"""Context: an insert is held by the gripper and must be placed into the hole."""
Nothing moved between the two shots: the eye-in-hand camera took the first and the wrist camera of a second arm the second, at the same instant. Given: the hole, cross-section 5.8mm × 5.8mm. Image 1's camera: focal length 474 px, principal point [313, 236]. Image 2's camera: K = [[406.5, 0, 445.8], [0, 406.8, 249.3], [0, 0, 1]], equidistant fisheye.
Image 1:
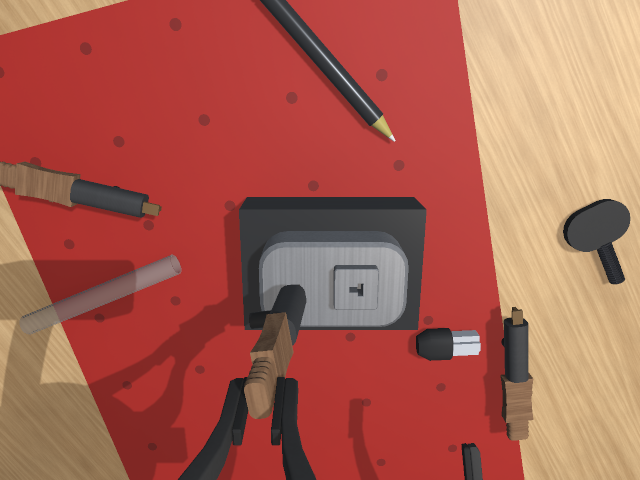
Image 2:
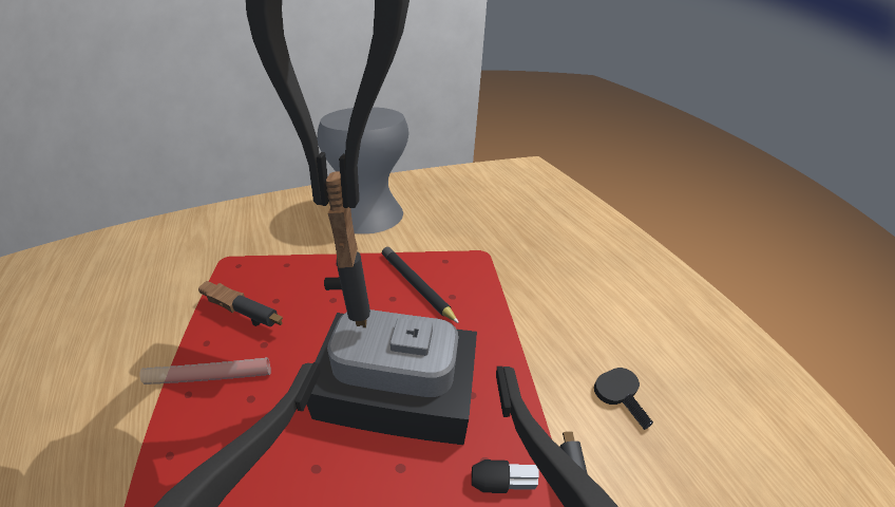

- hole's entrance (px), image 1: [356, 290]
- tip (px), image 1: [295, 290]
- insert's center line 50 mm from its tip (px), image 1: [276, 345]
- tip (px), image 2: [361, 324]
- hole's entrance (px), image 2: [411, 332]
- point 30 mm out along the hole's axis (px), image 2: [412, 287]
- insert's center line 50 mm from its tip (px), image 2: [345, 241]
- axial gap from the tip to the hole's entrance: 0.4 mm
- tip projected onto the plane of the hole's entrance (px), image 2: [361, 325]
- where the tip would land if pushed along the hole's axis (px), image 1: [295, 290]
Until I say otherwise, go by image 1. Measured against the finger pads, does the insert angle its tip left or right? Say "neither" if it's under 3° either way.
right
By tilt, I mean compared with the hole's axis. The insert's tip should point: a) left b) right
a
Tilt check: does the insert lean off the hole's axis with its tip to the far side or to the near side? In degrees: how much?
far side, 2°
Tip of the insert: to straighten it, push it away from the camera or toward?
Toward
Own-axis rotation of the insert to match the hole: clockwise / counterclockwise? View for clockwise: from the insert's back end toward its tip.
clockwise
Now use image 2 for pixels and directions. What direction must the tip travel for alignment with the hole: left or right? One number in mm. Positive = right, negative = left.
25.5
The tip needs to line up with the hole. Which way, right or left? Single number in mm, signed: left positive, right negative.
-25.5
